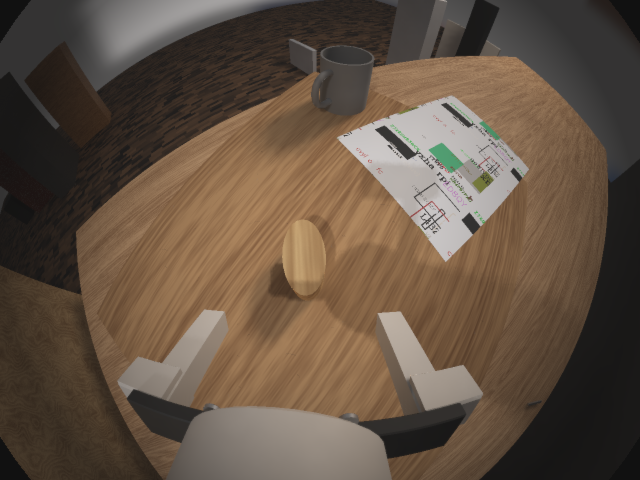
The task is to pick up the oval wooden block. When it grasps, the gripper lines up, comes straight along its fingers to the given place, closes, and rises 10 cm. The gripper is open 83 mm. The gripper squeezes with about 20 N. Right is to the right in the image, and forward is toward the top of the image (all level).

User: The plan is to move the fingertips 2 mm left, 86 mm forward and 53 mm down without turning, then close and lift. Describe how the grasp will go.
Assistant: The fingers miss it, and close on air.
